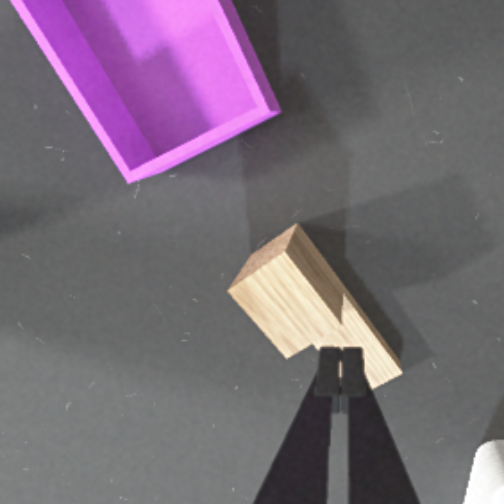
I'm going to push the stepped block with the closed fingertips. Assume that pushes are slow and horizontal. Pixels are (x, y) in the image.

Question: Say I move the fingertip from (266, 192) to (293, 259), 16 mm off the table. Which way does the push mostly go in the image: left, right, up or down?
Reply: down

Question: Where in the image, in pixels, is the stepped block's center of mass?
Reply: (310, 304)

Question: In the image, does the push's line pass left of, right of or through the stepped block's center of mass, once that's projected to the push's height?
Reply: Through it

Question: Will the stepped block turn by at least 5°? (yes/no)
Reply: no
